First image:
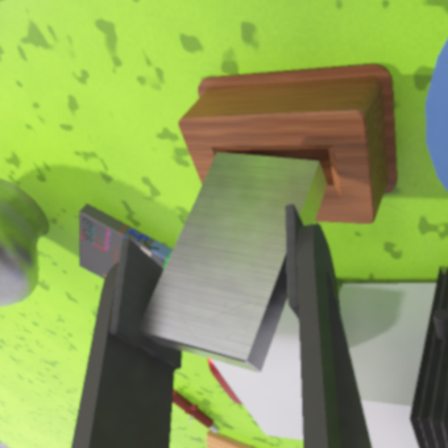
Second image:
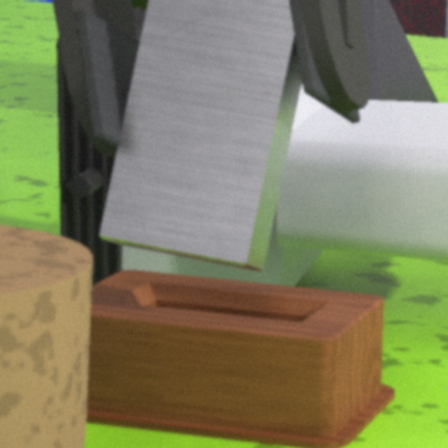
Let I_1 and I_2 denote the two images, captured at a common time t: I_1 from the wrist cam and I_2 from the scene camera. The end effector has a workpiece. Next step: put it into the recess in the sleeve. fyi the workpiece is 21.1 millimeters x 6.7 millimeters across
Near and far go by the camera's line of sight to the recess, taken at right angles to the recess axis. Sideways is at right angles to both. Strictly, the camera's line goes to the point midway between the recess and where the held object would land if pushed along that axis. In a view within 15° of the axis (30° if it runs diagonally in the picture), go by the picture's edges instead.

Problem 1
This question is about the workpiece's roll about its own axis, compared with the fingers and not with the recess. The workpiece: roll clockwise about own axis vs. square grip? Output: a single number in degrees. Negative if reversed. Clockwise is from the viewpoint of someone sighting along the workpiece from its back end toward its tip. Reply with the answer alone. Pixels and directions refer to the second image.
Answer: 0
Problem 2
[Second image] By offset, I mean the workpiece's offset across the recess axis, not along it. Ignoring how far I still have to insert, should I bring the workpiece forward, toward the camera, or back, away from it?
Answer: I should bring it back.
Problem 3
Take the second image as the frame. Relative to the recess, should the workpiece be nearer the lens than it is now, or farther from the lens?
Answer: Farther
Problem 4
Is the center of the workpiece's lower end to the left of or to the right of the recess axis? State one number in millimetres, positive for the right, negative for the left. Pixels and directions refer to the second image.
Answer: -5.6
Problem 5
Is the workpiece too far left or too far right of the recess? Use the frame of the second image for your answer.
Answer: left
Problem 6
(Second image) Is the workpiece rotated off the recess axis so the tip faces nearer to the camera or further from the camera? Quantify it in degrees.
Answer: 16 degrees nearer
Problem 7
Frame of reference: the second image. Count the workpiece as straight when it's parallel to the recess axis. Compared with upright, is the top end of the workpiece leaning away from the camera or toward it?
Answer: away
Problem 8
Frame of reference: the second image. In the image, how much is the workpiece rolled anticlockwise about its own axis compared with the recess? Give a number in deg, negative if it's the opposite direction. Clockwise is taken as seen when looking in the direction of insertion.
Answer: -2
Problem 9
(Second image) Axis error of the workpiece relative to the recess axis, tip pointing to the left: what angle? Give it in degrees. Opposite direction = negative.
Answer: 11
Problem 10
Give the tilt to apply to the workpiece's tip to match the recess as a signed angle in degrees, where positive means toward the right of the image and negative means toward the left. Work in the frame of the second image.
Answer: +11°
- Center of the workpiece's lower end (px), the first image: (271, 166)
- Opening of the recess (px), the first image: (276, 173)
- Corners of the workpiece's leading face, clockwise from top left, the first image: (217, 151), (319, 159), (327, 183), (230, 172)
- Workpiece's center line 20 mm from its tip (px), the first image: (234, 259)
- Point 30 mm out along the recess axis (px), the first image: (217, 272)
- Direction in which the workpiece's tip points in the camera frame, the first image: [0.32, -0.90, 0.29]
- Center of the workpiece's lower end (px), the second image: (181, 255)
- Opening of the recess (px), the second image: (222, 301)
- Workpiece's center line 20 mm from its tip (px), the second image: (211, 111)
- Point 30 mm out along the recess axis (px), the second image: (223, 86)
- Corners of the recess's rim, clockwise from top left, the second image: (131, 300), (156, 286), (312, 302), (292, 317)
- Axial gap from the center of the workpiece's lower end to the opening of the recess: 7.6 mm
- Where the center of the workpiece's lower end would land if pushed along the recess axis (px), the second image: (181, 309)
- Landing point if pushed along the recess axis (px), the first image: (285, 145)
